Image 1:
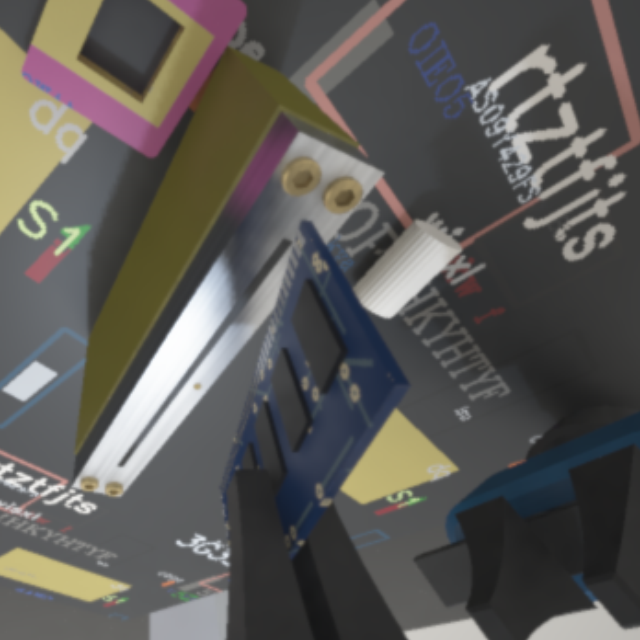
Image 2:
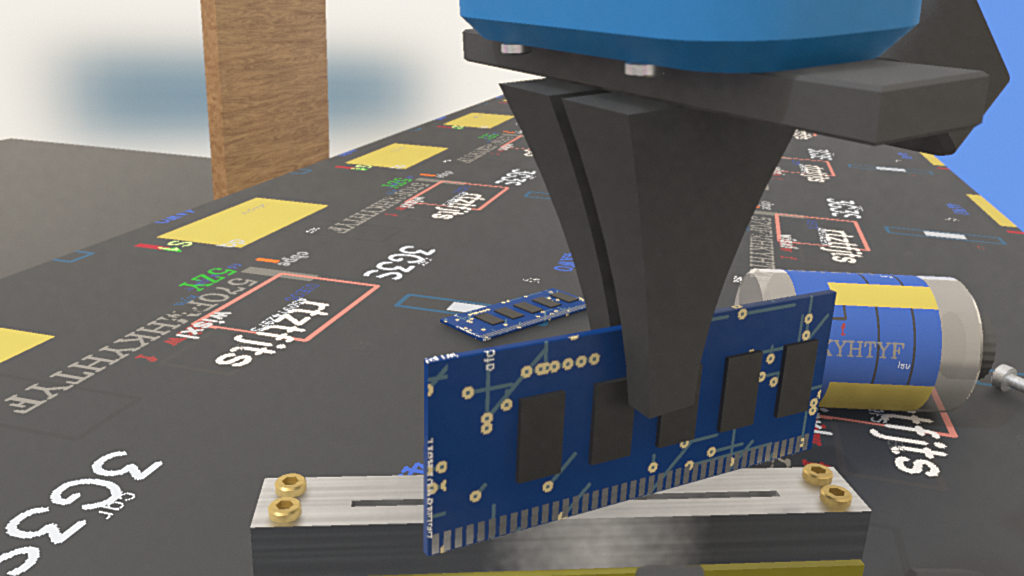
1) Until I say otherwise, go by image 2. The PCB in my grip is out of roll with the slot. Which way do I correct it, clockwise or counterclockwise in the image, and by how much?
Clockwise, by 22°.
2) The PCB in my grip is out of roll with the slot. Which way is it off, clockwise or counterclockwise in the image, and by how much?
Counterclockwise, by 22°.
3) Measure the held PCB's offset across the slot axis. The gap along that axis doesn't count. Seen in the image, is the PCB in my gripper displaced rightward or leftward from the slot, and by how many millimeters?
Rightward, 12.6 mm
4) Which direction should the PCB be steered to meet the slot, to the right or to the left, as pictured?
It should be steered to the left.
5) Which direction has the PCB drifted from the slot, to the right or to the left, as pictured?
It has drifted to the right.
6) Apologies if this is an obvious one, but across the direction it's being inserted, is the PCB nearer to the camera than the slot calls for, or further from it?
nearer
